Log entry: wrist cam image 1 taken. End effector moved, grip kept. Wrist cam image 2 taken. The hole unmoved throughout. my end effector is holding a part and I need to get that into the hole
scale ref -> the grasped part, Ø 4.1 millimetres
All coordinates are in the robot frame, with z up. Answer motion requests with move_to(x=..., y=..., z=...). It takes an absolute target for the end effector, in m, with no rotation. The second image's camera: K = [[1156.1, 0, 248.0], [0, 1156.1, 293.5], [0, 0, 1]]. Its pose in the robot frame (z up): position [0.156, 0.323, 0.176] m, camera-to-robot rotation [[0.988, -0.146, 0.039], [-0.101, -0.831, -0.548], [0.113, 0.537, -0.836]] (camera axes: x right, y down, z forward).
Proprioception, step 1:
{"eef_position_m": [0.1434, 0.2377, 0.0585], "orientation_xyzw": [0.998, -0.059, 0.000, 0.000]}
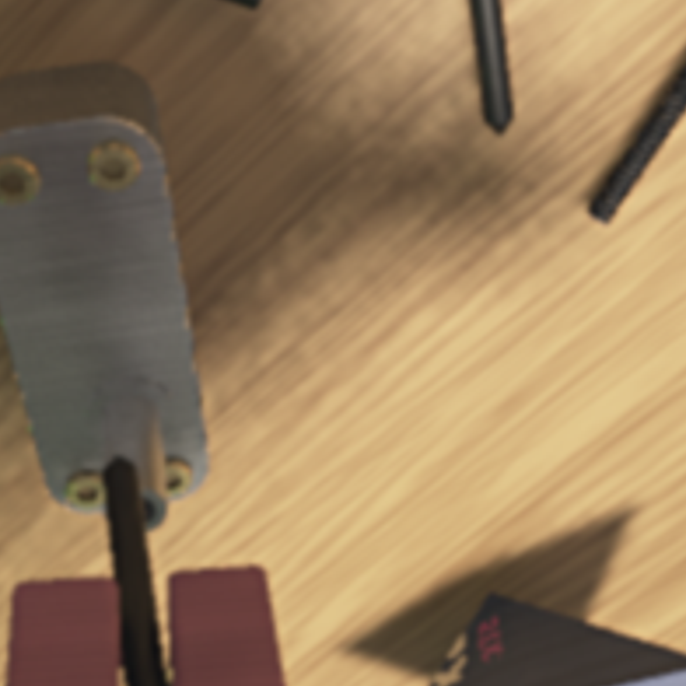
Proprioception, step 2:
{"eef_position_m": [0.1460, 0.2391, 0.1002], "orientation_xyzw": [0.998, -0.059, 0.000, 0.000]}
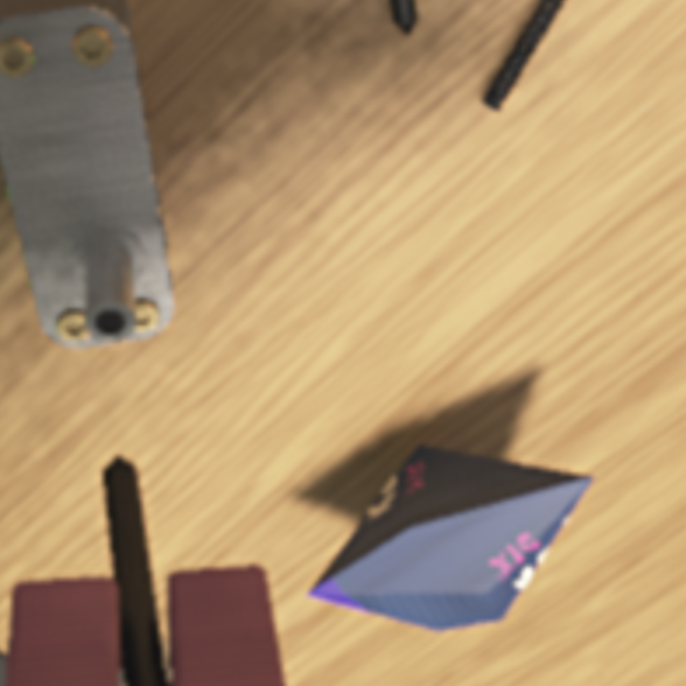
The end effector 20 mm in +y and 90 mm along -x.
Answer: move_to(x=0.0560, y=0.2591, z=0.1002)
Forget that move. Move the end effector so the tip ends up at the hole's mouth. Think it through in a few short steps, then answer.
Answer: Now at [0.1460, 0.2391, 0.1002]
Move by [-0.0019, -0.0100, -0.0419]
x: 0.1460 - 0.0019 = 0.1441
y: 0.2391 - 0.0100 = 0.2291
z: 0.1002 - 0.0419 = 0.0583
=> move_to(x=0.1441, y=0.2291, z=0.0583)
